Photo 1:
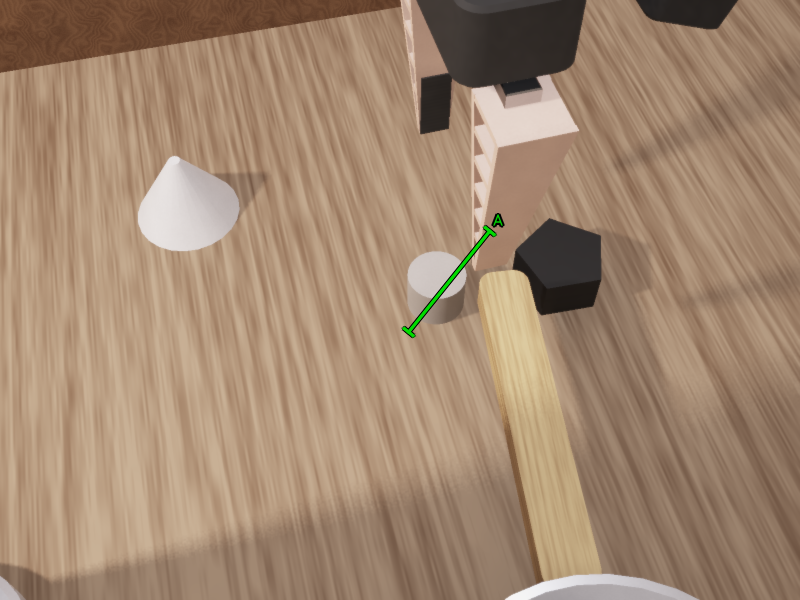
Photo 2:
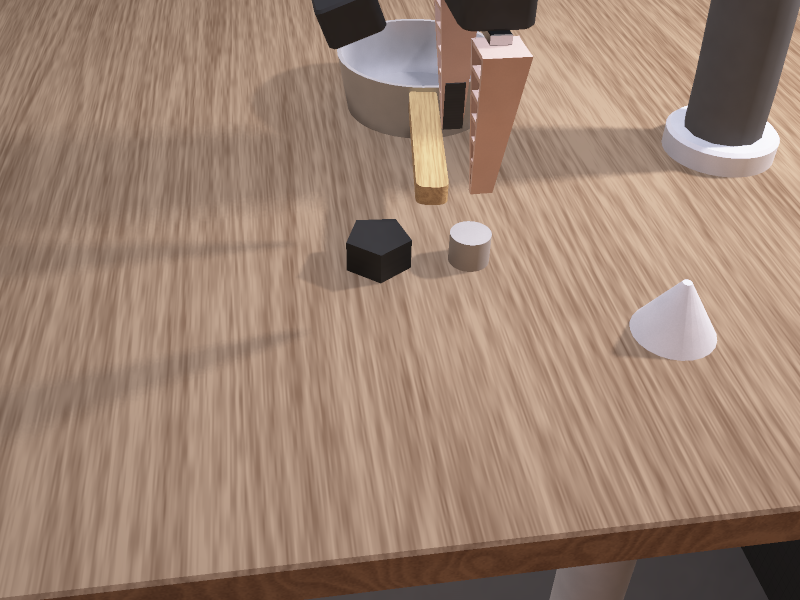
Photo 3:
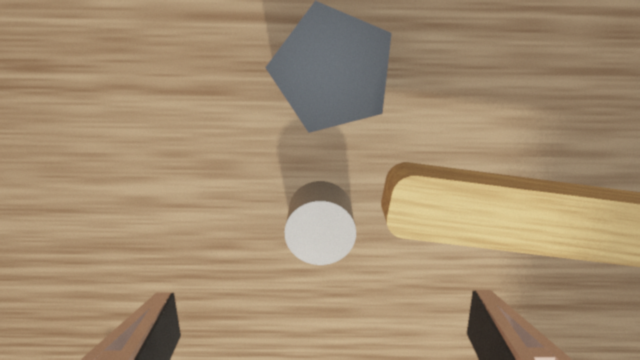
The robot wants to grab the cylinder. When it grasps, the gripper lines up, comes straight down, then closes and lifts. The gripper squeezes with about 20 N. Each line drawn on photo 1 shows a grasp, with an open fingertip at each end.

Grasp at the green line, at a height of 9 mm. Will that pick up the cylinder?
Yes.
